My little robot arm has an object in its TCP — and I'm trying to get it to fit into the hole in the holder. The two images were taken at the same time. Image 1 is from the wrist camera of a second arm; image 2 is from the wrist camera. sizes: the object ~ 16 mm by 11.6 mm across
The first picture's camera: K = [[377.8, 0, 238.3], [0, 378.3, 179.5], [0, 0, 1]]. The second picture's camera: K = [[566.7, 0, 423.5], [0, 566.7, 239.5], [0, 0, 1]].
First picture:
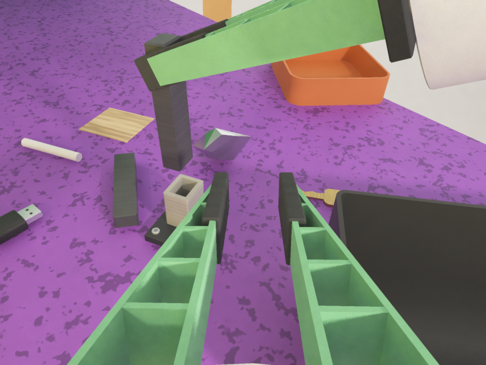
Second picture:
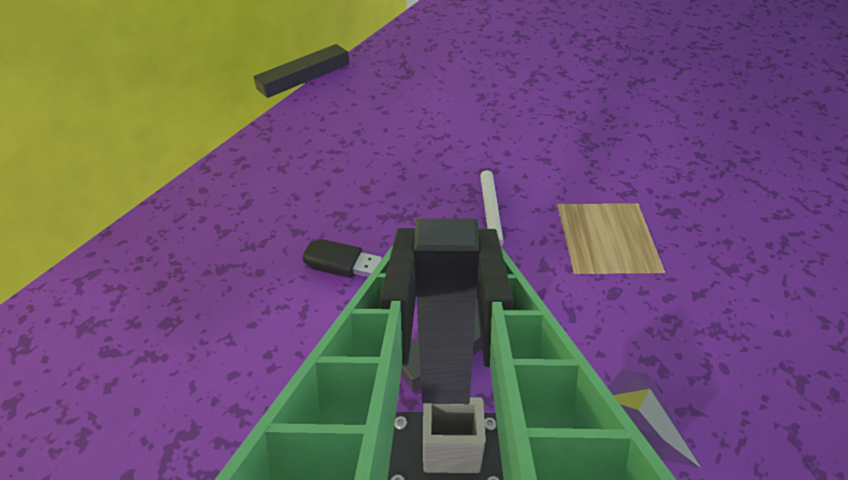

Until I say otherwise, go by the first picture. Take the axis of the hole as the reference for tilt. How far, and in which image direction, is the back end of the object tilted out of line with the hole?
2° to the left
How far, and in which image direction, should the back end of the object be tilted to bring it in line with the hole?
2° to the right
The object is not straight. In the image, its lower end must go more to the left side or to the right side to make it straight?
left
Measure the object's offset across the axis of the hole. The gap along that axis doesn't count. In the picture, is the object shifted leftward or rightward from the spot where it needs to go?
It's shifted leftward.
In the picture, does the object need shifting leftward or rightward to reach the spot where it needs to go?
It needs shifting rightward.
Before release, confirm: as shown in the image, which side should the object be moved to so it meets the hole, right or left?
Right
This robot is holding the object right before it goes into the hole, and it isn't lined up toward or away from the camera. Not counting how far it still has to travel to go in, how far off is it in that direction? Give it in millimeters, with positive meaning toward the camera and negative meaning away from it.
+2.6 mm
